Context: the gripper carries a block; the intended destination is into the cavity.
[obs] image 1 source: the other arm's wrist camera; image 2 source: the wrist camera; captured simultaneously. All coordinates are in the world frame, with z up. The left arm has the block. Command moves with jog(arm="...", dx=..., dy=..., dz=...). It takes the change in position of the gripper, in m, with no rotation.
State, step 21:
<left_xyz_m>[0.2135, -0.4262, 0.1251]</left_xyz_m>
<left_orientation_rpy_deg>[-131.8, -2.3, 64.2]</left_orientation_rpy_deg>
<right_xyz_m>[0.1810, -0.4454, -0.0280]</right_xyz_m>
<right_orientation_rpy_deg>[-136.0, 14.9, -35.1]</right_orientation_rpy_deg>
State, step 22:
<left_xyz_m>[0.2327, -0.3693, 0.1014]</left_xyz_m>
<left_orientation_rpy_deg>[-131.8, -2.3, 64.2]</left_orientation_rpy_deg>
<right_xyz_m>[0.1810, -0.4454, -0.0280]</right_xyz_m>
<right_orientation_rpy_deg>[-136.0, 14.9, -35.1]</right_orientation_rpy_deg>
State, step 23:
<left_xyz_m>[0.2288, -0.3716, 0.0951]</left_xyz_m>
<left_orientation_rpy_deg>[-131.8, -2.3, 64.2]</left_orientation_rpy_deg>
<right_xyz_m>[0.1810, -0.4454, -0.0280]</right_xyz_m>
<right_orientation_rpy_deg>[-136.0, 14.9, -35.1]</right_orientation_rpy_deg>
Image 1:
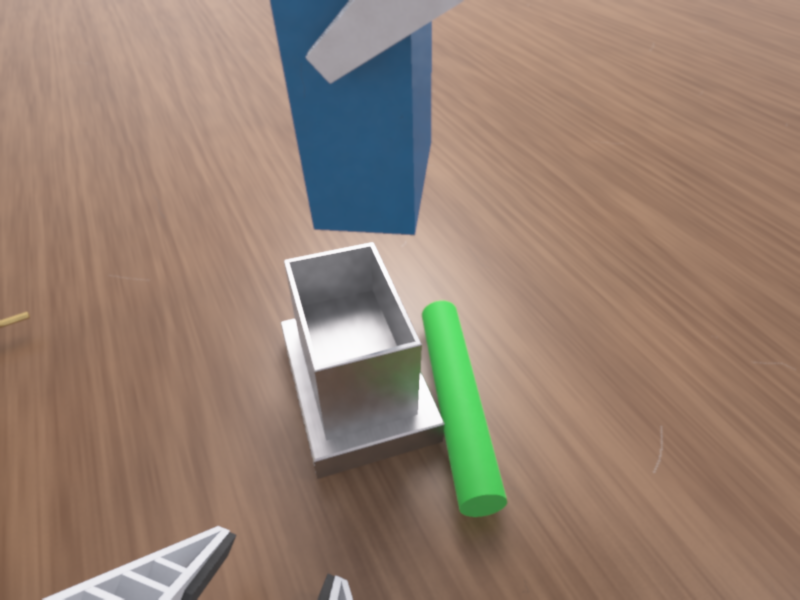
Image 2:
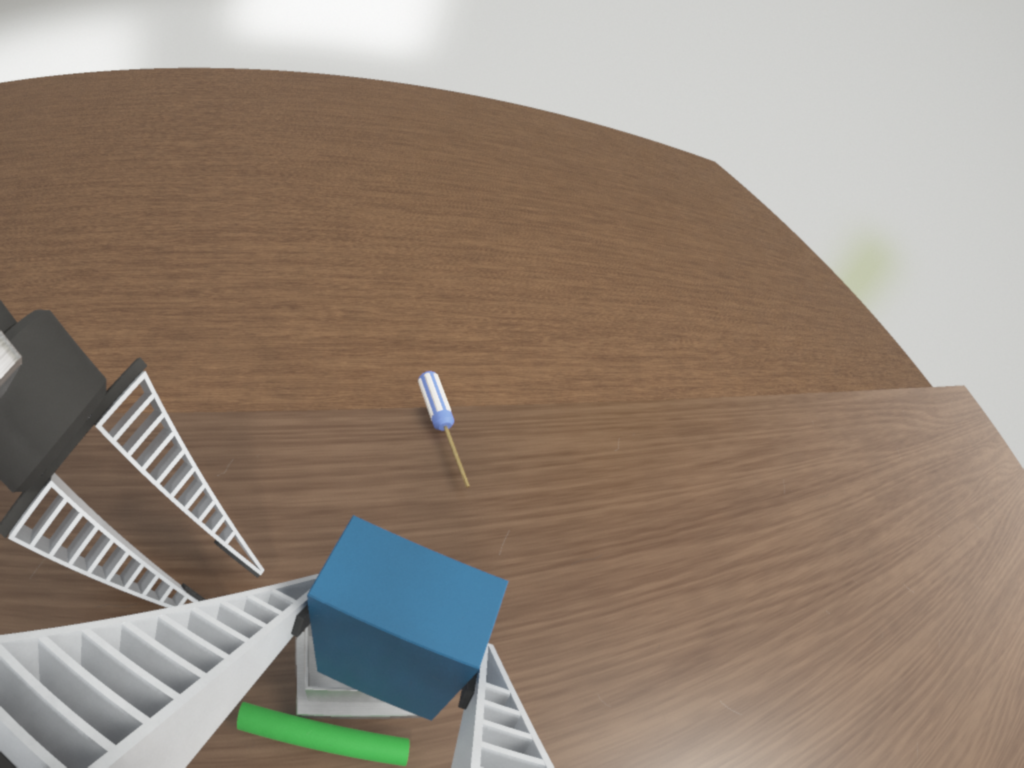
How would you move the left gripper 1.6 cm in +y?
jog(arm="left", dx=0.0000, dy=0.0160, dz=0.0000)

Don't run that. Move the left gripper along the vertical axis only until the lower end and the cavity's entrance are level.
jog(arm="left", dx=0.0000, dy=0.0000, dz=-0.0387)
